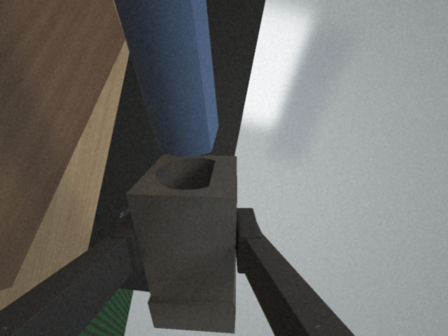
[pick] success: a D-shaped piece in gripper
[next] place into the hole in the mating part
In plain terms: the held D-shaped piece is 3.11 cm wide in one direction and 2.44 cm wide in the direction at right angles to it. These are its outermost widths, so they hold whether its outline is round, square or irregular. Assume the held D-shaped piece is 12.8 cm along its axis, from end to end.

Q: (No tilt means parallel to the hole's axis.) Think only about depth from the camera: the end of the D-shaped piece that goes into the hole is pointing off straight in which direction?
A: Away from the camera
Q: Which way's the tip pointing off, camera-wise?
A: Away from the camera.
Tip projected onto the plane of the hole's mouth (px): (196, 169)
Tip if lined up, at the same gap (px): (190, 139)
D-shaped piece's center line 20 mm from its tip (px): (186, 88)
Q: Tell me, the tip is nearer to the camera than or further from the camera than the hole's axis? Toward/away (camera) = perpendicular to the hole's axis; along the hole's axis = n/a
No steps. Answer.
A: Further
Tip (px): (194, 138)
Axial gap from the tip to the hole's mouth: 15 mm
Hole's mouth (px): (192, 171)
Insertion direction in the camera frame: [-0.01, 0.91, 0.42]
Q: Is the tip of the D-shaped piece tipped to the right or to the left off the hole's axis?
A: Right
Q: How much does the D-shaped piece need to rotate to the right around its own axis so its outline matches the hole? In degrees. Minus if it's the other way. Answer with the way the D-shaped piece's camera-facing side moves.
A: 2
